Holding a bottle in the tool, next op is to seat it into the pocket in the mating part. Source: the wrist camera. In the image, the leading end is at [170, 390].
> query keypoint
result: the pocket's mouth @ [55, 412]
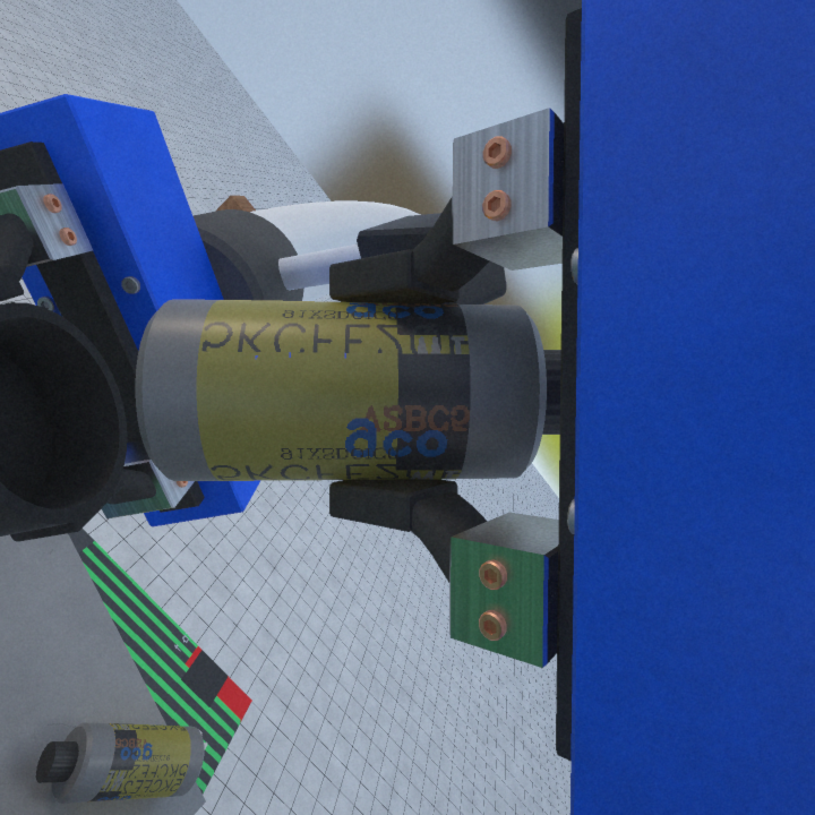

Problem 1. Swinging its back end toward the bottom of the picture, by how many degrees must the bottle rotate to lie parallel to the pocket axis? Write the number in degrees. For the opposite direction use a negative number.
-12.8
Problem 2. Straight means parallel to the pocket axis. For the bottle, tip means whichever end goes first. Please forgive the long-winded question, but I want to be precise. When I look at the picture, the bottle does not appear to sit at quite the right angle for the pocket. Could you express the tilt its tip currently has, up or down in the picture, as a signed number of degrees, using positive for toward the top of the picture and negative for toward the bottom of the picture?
+12.8°
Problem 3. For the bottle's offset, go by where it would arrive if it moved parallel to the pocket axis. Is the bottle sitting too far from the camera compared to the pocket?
Yes
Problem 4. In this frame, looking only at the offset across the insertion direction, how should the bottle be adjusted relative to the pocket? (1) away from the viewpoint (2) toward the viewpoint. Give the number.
2
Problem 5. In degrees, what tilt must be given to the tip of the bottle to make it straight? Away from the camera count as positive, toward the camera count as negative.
+8.2°
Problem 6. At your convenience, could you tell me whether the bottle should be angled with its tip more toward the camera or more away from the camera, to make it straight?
Away
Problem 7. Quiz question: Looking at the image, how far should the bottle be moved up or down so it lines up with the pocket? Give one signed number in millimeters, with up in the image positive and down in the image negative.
+0.6 mm
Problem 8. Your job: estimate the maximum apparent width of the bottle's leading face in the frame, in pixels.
162
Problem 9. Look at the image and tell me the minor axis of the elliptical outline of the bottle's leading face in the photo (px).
61
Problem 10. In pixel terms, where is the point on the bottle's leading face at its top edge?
[167, 309]
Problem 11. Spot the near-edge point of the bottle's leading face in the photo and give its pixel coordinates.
[135, 401]
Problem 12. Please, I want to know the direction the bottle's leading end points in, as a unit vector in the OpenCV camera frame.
[-1.00, 0.00, -0.08]
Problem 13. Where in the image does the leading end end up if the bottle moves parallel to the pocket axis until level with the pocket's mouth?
[60, 414]
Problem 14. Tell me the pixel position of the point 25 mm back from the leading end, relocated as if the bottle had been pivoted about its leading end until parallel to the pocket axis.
[286, 365]
